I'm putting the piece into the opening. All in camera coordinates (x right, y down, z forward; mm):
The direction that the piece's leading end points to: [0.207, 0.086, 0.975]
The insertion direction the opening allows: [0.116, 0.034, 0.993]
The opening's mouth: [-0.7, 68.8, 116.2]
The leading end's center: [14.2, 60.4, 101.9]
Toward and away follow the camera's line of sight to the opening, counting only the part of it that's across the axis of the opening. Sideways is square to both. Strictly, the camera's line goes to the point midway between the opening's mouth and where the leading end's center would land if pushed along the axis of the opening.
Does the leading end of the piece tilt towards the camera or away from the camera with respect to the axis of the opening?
Away

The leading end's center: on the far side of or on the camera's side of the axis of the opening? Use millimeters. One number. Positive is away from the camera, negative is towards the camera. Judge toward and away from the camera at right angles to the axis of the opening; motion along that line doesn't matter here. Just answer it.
-9.6

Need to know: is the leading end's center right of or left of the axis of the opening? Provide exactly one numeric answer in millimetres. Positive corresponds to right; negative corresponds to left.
15.6

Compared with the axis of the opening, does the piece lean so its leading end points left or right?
Right
